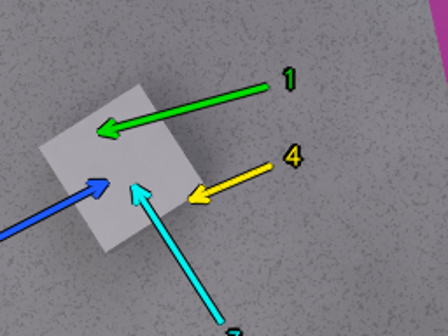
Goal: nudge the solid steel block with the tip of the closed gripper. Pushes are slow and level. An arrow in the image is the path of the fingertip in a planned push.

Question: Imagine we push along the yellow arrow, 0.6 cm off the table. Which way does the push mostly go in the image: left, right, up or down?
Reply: left

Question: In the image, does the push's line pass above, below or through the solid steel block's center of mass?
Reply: Below it

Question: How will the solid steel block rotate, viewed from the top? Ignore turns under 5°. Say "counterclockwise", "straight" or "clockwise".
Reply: clockwise
